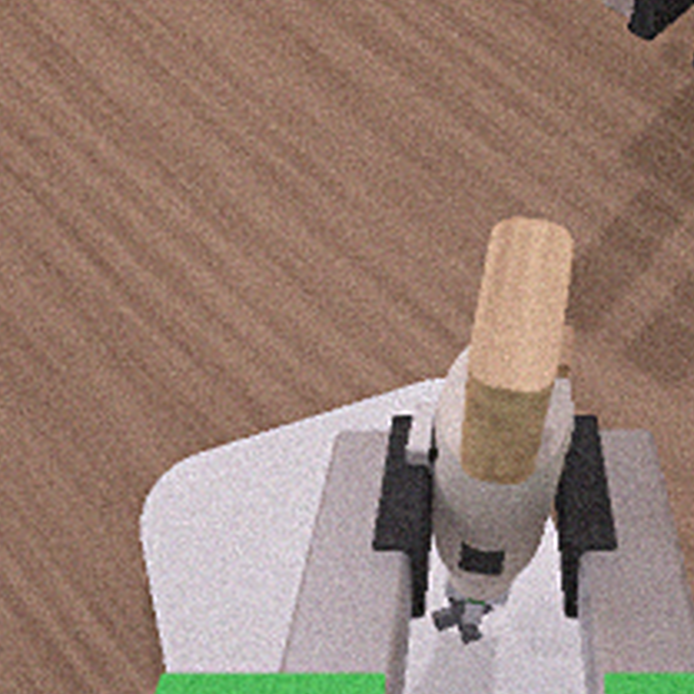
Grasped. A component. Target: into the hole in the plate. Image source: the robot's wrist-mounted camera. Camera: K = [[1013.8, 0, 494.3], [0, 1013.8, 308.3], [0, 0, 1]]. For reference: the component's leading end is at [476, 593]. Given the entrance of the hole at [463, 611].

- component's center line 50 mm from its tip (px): [495, 473]
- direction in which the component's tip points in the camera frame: [-0.07, 0.56, 0.83]
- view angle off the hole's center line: 16.2 degrees
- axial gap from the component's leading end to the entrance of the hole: 12.0 mm
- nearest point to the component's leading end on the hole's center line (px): [461, 591]
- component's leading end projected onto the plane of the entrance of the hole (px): [477, 613]

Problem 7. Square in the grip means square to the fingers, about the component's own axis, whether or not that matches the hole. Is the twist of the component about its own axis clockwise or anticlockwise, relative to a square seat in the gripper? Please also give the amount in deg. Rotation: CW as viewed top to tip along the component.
clockwise, 8.4 degrees

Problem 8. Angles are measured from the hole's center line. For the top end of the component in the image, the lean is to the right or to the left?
right

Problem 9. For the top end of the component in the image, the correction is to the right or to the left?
left

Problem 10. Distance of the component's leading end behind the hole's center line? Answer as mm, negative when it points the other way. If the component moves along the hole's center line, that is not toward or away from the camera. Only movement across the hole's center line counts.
-0.5

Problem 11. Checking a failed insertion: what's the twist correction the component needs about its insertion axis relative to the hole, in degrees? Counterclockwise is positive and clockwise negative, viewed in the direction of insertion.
28.8°

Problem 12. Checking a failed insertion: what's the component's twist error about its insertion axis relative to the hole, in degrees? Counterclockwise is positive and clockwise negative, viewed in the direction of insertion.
-28.8°
